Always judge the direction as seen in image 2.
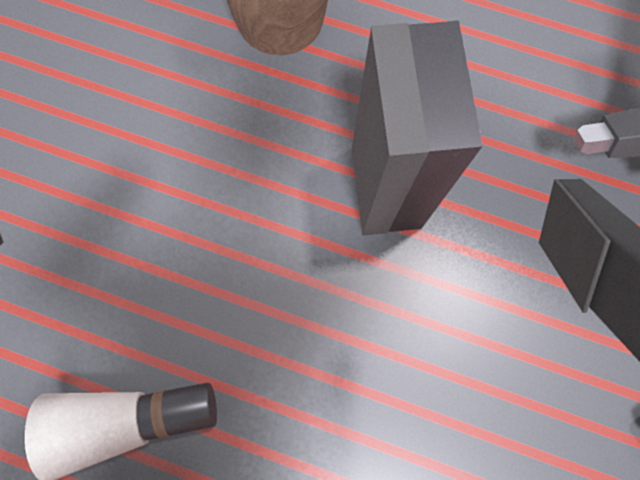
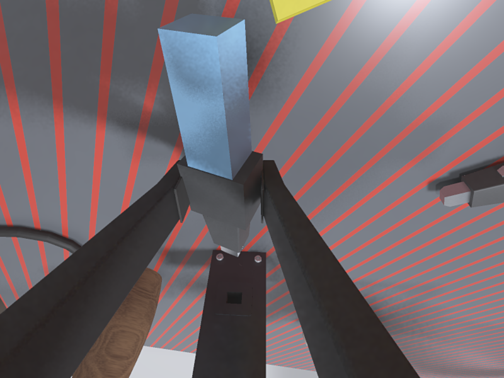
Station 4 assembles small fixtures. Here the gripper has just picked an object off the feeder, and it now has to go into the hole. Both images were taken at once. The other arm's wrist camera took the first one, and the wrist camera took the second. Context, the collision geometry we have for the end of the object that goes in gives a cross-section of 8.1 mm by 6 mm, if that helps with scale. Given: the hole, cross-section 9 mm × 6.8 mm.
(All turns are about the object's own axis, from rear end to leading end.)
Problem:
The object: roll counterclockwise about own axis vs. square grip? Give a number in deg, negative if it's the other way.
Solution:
-23

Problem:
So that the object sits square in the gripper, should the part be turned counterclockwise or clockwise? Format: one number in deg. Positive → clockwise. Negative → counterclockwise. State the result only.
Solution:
-23
